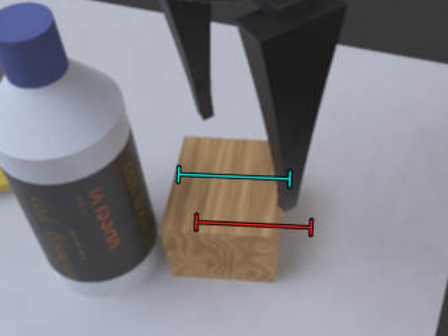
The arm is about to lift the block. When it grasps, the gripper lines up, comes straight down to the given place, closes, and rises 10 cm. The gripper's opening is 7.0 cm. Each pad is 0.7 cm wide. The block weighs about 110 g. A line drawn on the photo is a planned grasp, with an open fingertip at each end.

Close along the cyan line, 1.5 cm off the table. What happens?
It's held firmly, and lifts cleanly.
